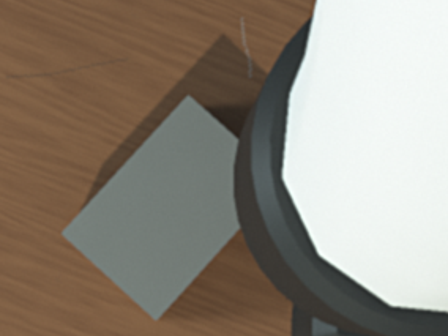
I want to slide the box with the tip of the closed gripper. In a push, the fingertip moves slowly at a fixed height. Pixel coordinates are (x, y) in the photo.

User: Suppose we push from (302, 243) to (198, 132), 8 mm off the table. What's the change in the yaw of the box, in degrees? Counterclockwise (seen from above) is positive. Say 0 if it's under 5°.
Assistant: 53
